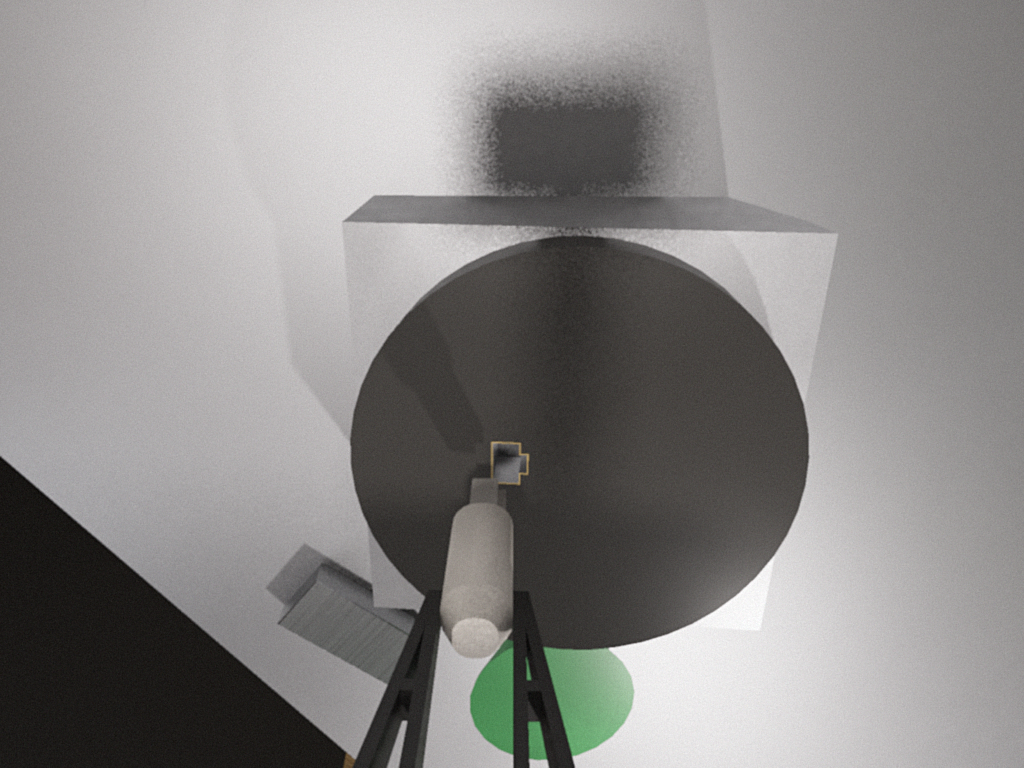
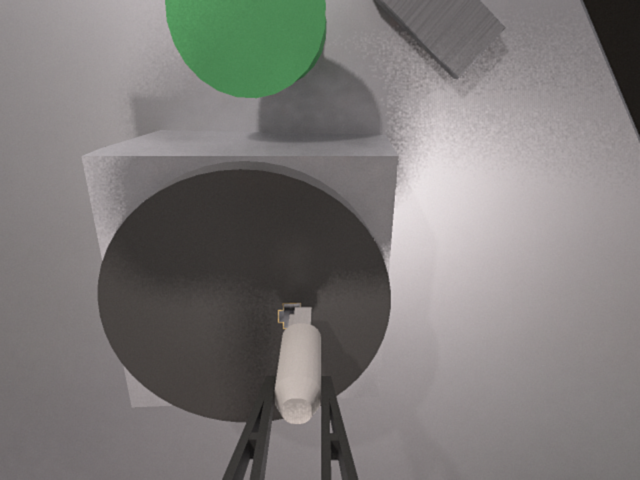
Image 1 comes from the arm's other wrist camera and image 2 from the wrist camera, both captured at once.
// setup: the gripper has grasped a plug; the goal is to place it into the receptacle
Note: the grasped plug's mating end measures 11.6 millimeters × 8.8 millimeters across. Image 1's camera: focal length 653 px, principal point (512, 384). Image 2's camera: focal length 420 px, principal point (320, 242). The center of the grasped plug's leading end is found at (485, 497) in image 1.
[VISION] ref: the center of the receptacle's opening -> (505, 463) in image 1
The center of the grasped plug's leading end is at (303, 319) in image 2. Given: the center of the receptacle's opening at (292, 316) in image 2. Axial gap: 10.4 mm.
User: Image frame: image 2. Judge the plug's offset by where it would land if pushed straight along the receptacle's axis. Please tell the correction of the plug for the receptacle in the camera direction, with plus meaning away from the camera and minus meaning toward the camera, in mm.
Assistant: +5 mm
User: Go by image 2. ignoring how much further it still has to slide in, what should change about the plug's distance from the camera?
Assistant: make it farther
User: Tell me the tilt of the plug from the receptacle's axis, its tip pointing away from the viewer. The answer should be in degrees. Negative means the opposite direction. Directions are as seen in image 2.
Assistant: 0
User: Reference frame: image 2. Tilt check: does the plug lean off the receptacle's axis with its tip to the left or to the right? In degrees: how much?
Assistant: 4° right
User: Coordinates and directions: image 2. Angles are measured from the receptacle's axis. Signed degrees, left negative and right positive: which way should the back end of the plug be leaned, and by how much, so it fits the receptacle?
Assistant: +4°
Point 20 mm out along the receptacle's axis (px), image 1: (499, 502)
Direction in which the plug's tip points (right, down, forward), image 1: [0.00, -0.38, 0.93]
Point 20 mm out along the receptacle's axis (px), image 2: (292, 343)
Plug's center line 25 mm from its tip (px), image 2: (300, 357)
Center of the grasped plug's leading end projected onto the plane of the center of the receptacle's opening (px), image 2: (302, 306)
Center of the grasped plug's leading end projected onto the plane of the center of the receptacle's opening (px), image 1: (489, 477)
